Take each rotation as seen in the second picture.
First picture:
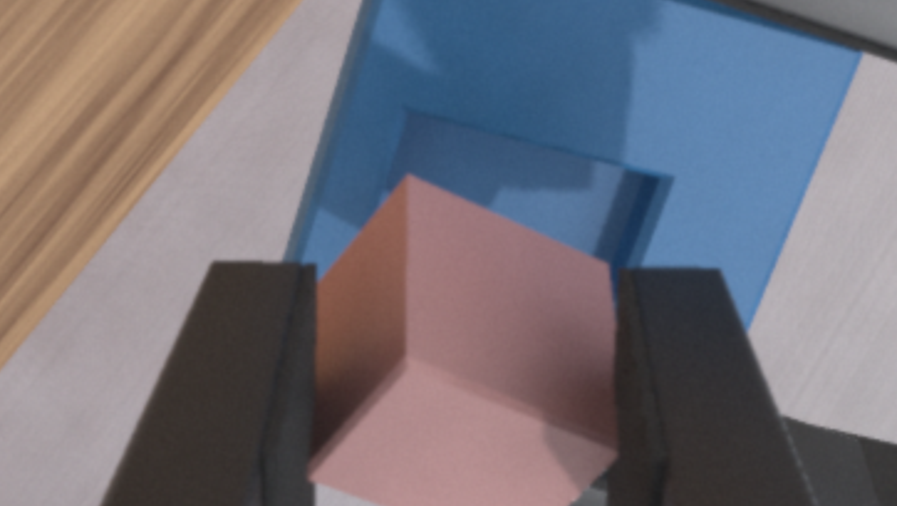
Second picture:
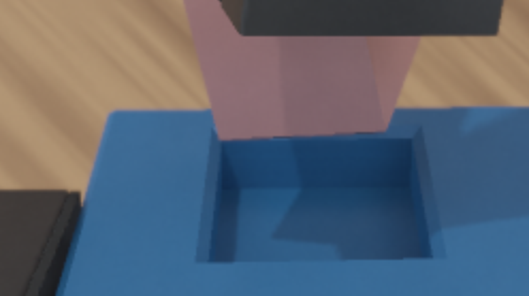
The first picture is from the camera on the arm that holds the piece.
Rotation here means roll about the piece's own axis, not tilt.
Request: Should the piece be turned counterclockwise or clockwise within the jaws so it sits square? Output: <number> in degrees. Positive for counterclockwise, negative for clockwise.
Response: 32
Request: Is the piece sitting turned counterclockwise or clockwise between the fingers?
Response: Clockwise
